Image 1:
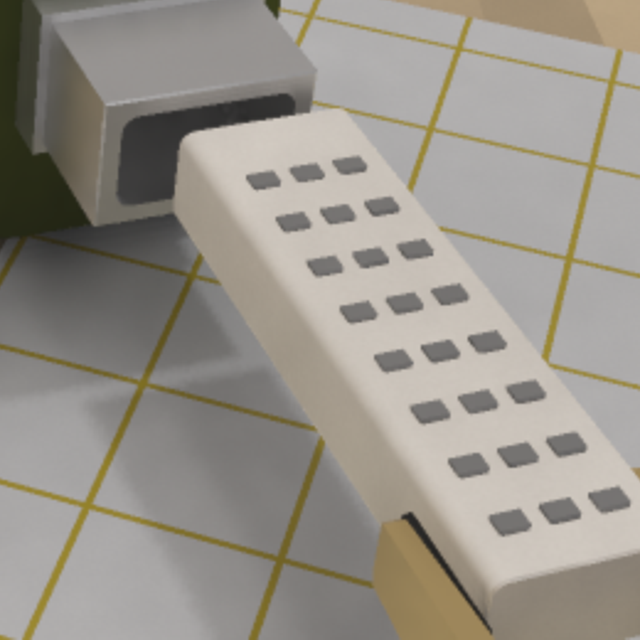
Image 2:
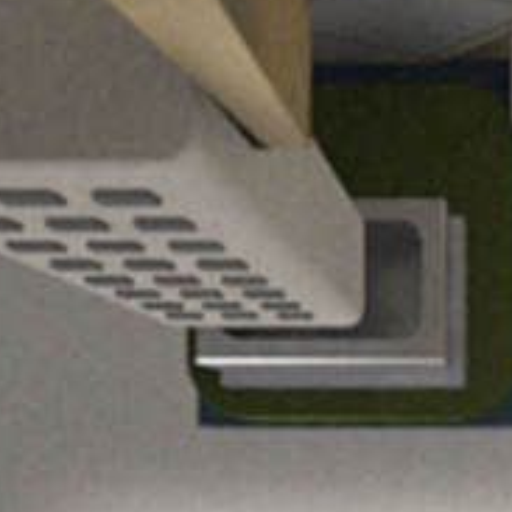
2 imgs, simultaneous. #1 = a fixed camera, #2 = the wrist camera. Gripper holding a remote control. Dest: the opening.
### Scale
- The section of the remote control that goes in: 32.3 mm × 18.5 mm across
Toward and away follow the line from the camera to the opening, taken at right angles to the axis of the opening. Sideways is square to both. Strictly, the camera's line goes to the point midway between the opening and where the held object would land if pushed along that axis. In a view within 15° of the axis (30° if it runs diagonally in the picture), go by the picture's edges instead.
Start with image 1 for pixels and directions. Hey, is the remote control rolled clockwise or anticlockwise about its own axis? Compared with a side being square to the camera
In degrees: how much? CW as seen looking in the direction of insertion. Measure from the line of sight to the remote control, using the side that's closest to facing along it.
Clockwise, 34.1°
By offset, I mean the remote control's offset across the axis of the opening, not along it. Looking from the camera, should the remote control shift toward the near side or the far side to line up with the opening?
Near side
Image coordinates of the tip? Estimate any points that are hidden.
[259, 161]
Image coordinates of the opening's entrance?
[205, 149]
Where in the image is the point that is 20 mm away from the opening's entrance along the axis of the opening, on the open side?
[252, 216]
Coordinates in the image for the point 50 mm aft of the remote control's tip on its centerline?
[387, 338]
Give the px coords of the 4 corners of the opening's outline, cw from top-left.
[123, 119], [297, 91], [285, 179], [114, 208]
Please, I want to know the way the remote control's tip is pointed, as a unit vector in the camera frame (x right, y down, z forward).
[-0.32, -0.53, 0.78]
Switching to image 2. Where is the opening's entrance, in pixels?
[320, 279]
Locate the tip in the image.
[262, 268]
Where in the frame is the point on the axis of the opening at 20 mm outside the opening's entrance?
[300, 260]
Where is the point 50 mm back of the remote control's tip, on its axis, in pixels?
[183, 205]
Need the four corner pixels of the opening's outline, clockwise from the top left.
[218, 220], [422, 220], [422, 339], [218, 339]
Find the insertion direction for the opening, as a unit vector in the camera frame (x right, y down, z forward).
[0.00, 0.00, 1.00]
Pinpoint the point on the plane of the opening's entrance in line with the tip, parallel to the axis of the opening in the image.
[267, 272]
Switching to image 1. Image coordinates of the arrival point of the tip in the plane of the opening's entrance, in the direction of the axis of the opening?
[249, 148]
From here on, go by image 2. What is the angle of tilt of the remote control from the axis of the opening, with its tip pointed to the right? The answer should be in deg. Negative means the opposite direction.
0.0
